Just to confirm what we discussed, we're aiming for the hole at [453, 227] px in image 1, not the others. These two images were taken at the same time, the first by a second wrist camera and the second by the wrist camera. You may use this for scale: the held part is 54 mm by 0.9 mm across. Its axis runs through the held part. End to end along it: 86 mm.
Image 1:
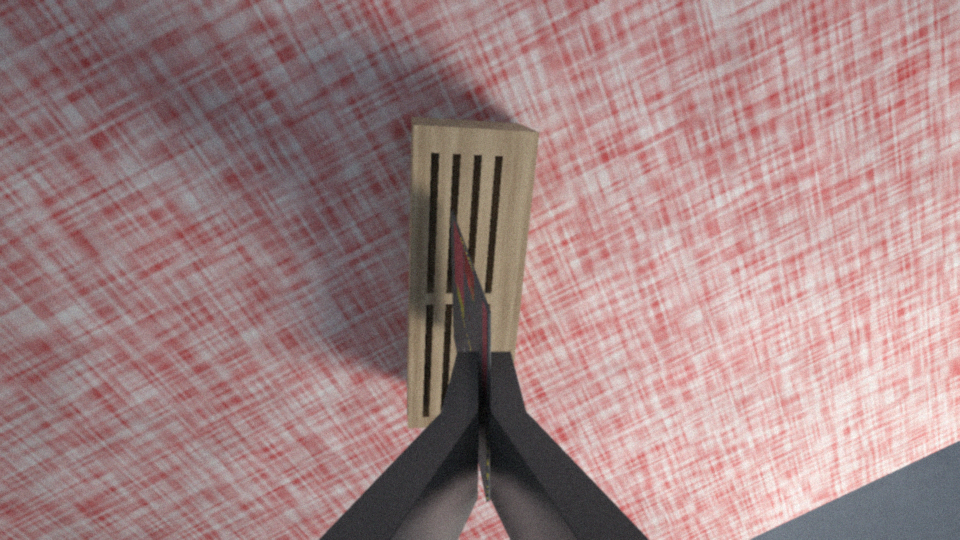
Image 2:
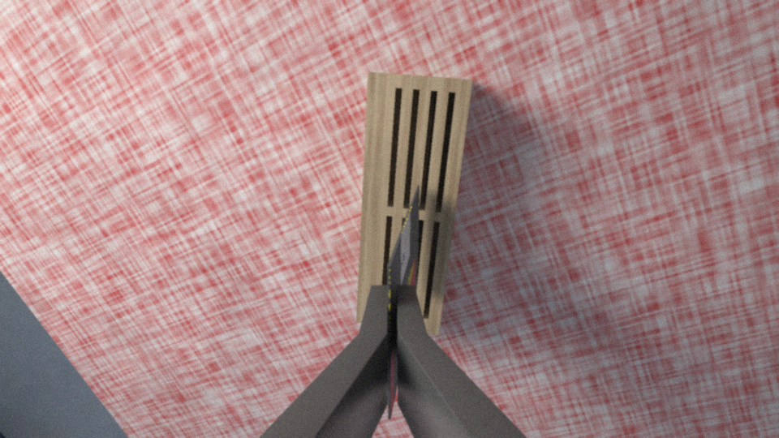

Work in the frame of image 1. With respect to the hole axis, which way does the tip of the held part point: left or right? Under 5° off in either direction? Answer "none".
none
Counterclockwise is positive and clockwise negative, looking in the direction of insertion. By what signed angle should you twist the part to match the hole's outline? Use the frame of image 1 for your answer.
-4°
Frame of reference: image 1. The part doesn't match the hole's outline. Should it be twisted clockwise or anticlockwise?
clockwise
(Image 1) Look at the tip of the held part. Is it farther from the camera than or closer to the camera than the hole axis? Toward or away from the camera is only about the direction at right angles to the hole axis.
Farther
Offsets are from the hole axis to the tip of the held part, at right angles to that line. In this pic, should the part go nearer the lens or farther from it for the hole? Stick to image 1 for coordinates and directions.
Nearer
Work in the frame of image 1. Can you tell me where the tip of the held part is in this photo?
(453, 276)
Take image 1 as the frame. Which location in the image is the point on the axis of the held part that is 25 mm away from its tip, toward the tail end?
(460, 303)
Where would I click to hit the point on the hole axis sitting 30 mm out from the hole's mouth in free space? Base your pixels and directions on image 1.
(462, 253)
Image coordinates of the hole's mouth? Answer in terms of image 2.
(415, 270)
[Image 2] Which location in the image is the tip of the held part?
(417, 238)
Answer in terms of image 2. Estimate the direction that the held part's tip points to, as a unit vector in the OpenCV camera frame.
[0.16, -0.33, 0.93]
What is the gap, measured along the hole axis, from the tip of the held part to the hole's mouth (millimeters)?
3
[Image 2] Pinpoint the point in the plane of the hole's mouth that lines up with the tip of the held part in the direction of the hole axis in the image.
(418, 235)
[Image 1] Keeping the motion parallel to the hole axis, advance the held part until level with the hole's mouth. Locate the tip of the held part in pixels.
(452, 273)
